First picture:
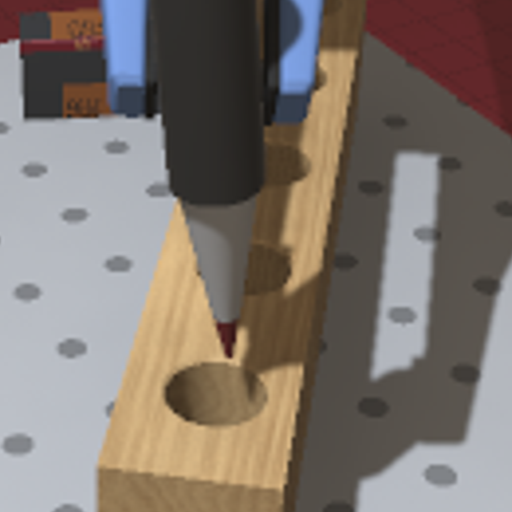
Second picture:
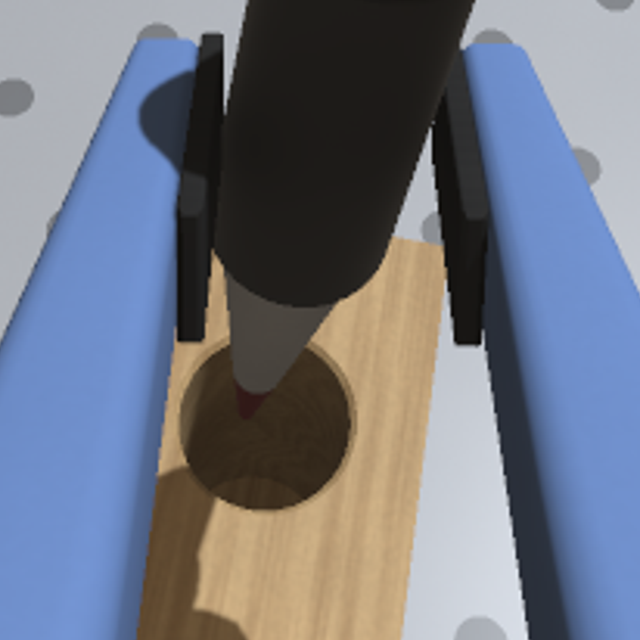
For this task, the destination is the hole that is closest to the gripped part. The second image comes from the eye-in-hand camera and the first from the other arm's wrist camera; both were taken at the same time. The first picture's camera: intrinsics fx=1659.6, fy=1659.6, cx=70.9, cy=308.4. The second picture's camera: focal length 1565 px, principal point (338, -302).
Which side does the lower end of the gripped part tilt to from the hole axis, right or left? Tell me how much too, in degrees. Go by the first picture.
Right, 5°
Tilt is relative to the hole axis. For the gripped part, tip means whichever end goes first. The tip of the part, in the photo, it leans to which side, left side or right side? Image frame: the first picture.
right
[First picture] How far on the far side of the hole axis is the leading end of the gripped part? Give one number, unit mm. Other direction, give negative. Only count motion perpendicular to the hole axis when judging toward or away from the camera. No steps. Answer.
2.4
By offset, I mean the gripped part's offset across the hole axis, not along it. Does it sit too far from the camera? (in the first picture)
Yes.
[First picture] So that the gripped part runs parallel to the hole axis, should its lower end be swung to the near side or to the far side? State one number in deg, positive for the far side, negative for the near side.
-1
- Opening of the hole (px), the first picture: (216, 391)
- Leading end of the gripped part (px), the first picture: (229, 355)
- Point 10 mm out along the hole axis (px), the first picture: (217, 349)
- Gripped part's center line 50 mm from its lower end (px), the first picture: (212, 124)
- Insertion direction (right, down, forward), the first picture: [0.03, 0.80, 0.60]
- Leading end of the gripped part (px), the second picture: (246, 411)
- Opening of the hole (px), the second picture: (265, 417)
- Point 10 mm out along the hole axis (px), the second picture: (269, 377)
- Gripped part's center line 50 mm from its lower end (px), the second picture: (317, 150)
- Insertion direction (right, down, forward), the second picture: [-0.08, 0.74, 0.67]
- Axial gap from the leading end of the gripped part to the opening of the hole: 6.8 mm
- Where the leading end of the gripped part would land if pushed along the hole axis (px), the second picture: (243, 438)
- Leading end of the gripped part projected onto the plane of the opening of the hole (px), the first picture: (228, 383)
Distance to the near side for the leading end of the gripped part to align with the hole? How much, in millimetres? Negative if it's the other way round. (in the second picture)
-2.4
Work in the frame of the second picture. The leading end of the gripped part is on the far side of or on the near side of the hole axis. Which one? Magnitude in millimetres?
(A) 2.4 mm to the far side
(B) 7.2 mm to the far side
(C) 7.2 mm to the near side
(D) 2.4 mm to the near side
D
